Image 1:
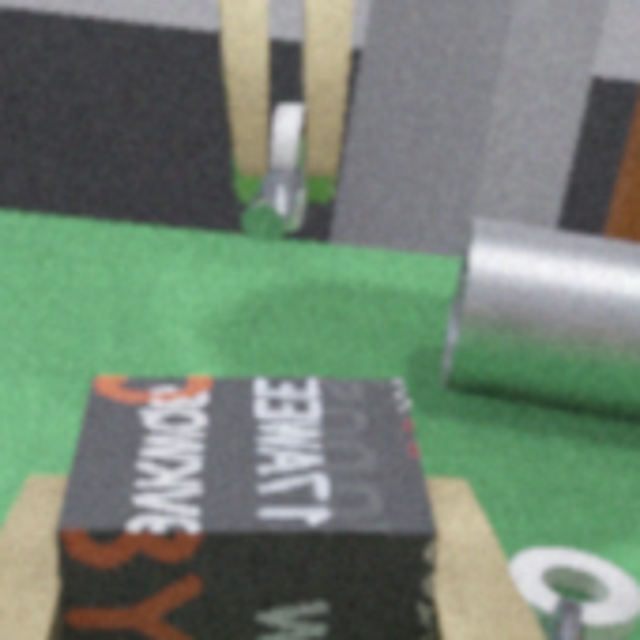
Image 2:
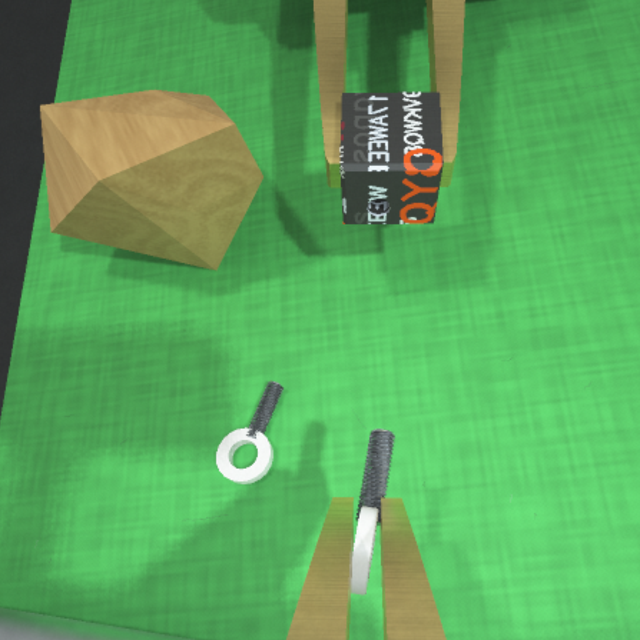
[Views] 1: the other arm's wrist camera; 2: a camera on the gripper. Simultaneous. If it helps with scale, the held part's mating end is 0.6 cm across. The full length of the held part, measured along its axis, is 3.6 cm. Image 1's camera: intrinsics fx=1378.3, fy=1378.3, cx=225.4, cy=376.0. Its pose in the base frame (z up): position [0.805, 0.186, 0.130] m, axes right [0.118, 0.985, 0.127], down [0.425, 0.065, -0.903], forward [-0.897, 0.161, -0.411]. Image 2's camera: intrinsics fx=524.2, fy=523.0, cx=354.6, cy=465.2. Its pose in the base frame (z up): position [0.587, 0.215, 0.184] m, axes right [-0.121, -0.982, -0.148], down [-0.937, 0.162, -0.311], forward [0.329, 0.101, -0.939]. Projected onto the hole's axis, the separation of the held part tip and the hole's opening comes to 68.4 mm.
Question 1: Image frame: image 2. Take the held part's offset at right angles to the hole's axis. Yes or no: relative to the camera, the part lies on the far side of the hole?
No
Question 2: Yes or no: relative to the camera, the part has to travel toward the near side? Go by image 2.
No
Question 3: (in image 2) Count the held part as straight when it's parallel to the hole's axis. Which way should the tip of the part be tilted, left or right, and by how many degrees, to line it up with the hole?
Left, 8.6 degrees
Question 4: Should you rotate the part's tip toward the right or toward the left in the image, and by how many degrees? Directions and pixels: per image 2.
Toward the left, 8.6°
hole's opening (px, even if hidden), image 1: (279, 504)
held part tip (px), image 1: (264, 223)
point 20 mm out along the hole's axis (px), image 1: (276, 405)
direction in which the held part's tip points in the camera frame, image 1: [-0.17, 0.41, -0.90]
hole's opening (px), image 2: (378, 207)
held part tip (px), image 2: (382, 433)
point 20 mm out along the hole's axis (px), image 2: (378, 267)
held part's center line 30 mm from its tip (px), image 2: (361, 564)
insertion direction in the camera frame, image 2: [0.01, -0.95, 0.32]
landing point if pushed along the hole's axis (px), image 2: (381, 198)
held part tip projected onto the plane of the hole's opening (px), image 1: (270, 471)
